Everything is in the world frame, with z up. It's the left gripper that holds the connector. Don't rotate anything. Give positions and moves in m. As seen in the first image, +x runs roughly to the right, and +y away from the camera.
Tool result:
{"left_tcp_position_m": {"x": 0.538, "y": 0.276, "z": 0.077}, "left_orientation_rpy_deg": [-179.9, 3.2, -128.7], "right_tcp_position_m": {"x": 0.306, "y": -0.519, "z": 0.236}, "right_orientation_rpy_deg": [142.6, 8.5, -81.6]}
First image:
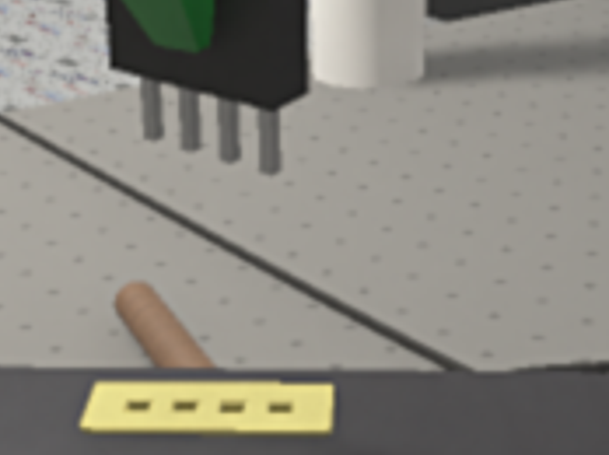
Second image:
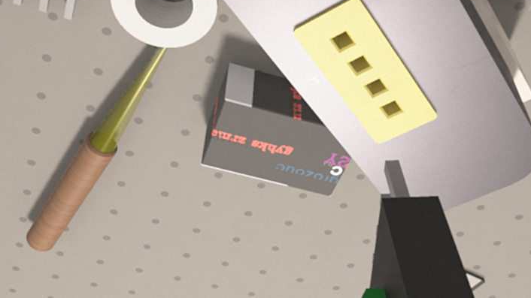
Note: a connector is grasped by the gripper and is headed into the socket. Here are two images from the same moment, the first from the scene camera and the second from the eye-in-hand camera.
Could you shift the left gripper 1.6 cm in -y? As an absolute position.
{"x": 0.538, "y": 0.260, "z": 0.077}
